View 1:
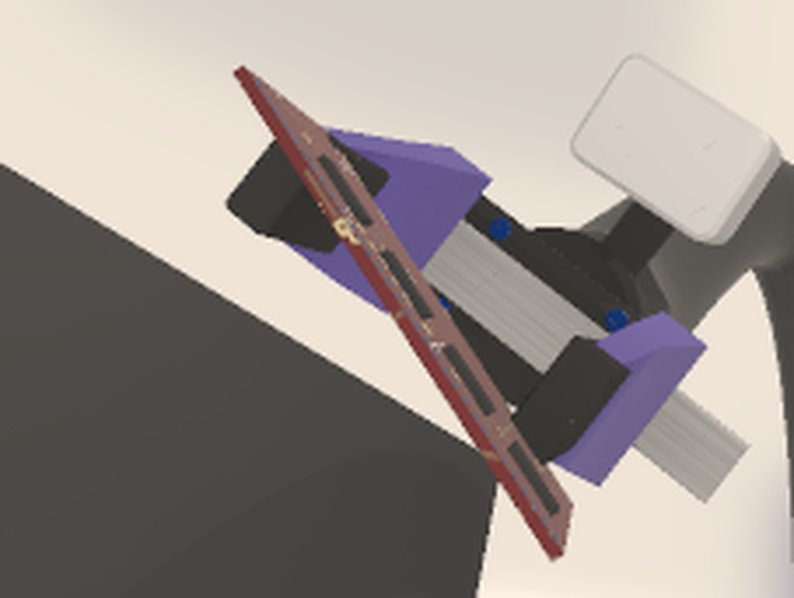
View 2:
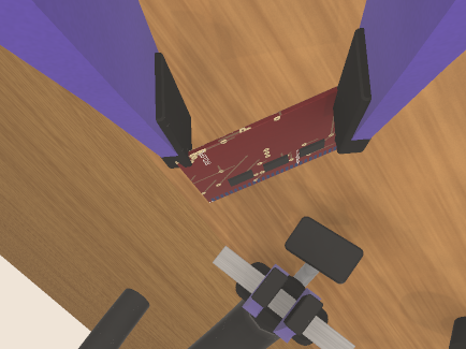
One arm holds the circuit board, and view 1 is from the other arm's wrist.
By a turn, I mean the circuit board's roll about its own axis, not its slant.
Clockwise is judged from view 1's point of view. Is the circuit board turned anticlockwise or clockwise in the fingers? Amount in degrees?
clockwise, 18 degrees
